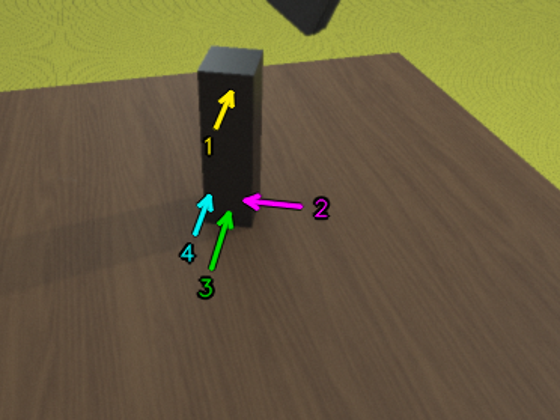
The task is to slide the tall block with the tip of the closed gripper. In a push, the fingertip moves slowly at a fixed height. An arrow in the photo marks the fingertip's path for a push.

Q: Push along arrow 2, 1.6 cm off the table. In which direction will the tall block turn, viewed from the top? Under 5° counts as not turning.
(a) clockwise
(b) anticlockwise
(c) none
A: a
